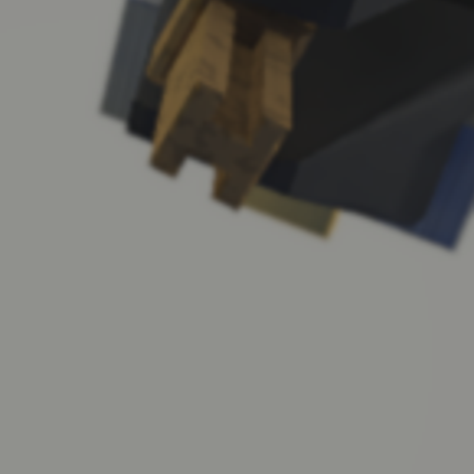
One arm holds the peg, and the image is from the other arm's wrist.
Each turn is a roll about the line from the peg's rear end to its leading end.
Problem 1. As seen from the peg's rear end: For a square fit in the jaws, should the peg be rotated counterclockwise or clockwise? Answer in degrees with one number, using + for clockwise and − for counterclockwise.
14.1
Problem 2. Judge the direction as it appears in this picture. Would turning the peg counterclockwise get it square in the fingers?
Yes
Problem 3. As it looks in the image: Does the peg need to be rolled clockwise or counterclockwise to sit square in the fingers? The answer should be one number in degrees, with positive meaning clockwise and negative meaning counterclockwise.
-14.1
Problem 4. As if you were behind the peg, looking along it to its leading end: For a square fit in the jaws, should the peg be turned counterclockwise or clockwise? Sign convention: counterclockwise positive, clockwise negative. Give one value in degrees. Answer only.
-14.1
